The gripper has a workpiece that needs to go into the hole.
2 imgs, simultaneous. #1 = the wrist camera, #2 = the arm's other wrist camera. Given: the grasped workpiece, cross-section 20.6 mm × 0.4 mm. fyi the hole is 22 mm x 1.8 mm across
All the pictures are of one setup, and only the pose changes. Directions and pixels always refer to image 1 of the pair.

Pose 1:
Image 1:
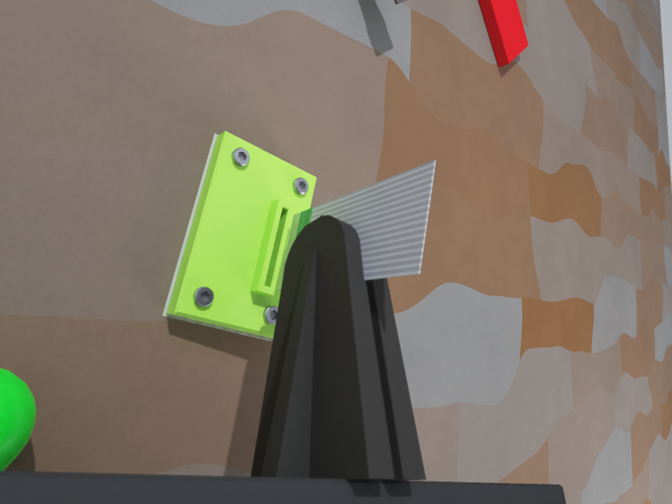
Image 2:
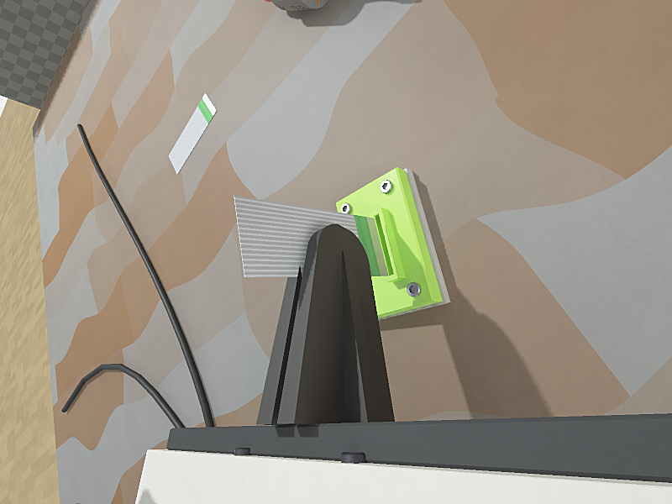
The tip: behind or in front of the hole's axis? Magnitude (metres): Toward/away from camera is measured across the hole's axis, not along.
0.0002 m behind

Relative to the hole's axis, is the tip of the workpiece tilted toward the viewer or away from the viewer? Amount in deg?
5° away
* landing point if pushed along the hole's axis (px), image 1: (279, 253)
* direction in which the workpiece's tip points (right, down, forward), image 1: [-0.55, 0.12, 0.82]

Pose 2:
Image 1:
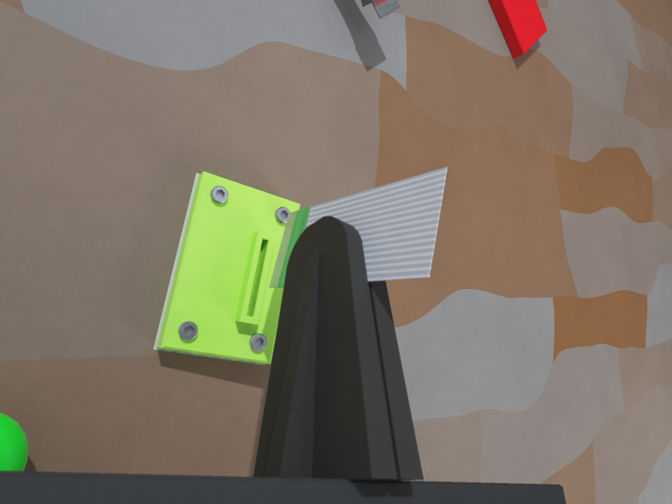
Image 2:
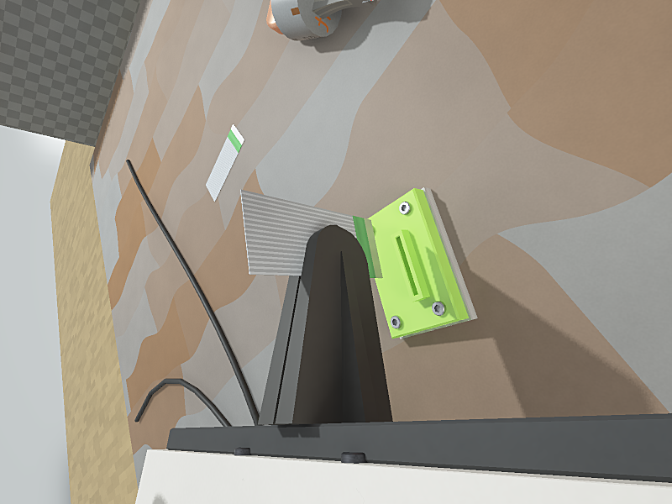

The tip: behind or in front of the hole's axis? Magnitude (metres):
0.0025 m behind

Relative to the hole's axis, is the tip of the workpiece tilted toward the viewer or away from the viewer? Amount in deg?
7° toward
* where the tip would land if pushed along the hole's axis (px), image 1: (261, 254)
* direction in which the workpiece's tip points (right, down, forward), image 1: [-0.62, 0.09, 0.78]

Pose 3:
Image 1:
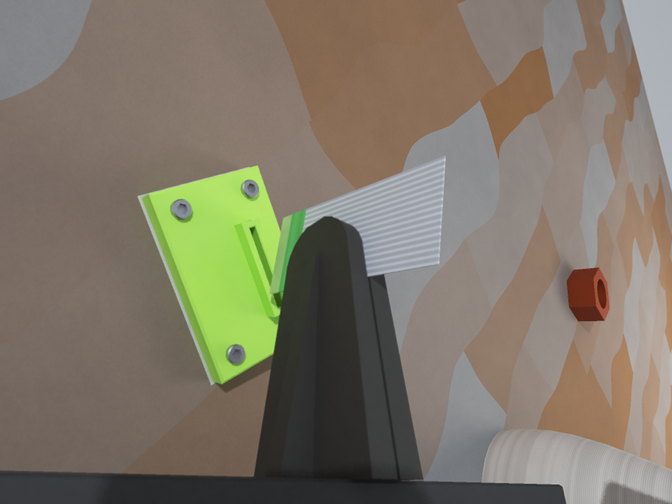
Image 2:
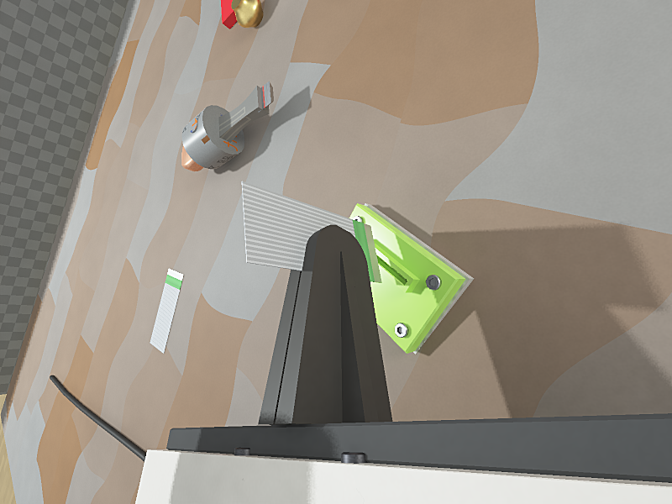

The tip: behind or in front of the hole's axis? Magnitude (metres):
0.0016 m behind

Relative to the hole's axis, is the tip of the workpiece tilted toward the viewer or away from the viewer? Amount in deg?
3° toward
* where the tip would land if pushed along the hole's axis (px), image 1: (271, 255)
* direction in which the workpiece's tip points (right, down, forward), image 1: [-0.65, 0.16, 0.74]

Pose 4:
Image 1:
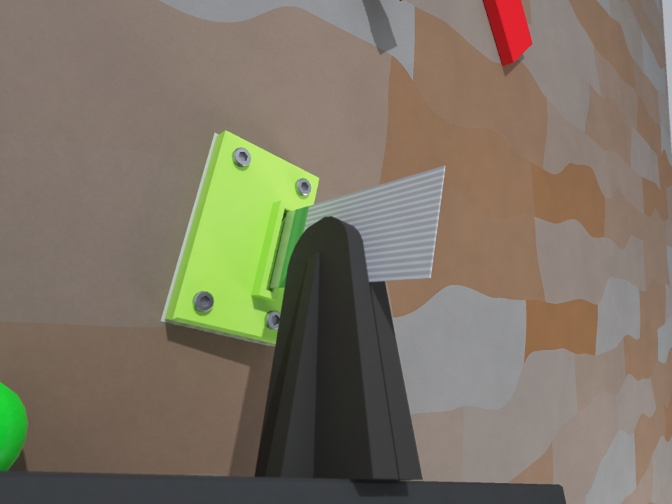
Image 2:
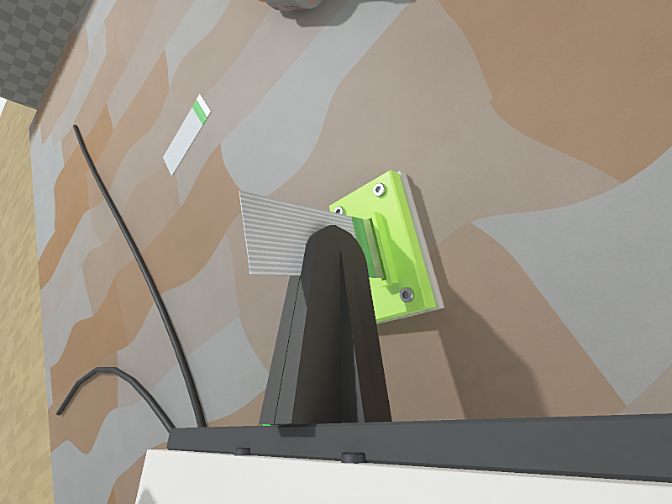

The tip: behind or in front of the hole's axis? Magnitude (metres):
0.0000 m

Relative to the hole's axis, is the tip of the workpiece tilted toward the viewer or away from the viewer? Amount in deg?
0°
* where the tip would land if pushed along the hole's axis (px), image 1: (279, 249)
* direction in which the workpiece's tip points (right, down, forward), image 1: [-0.62, 0.09, 0.78]

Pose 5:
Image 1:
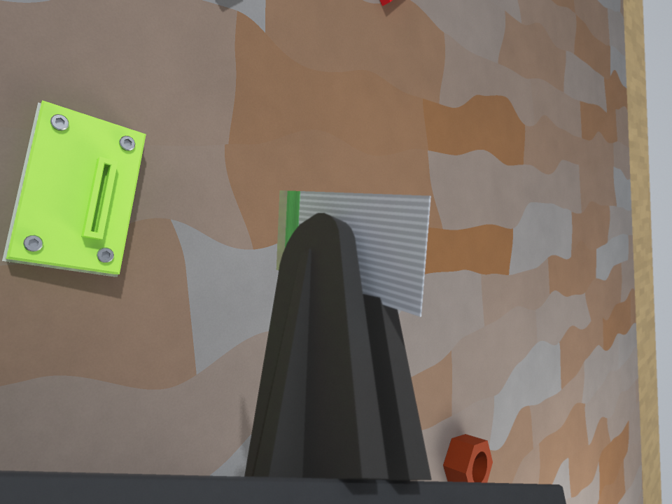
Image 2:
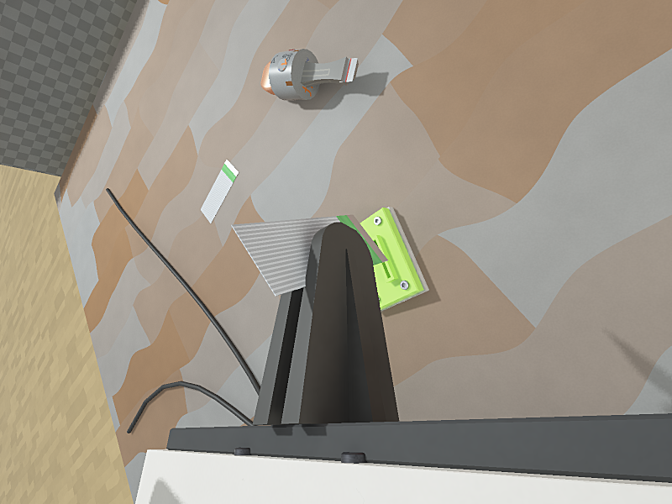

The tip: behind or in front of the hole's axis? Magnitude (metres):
0.0246 m behind

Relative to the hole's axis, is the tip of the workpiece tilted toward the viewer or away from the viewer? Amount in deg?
5° away
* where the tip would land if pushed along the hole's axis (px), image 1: (197, 242)
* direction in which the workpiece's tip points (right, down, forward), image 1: [-0.59, -0.13, 0.80]

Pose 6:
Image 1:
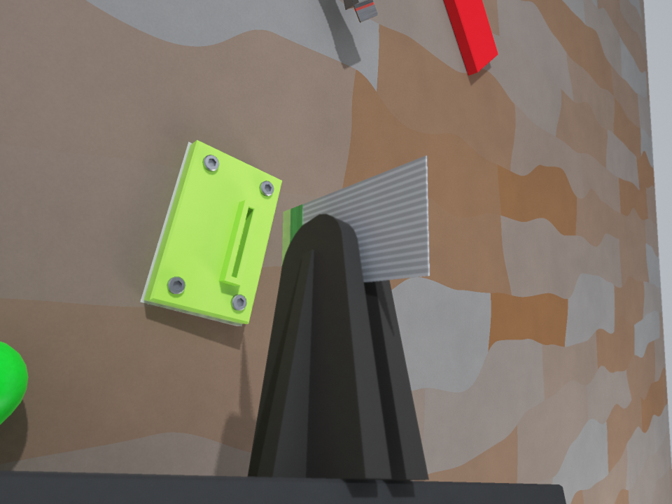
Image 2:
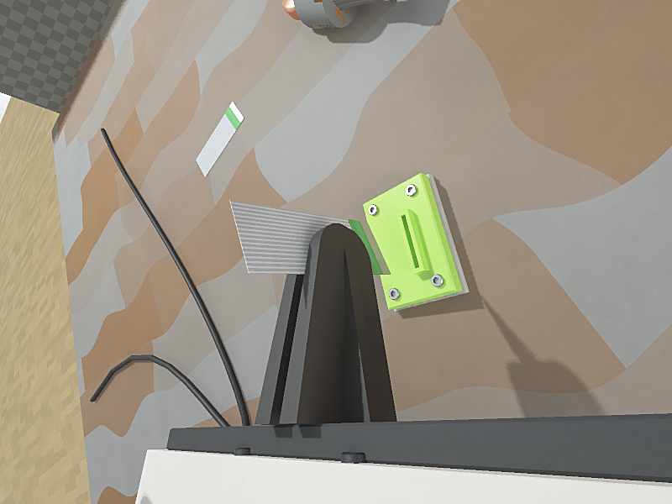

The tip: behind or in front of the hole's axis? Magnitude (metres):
0.0019 m in front

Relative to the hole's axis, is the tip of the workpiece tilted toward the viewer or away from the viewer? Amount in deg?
4° away
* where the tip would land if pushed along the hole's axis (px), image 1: (240, 258)
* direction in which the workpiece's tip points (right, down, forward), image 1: [-0.57, 0.12, 0.81]
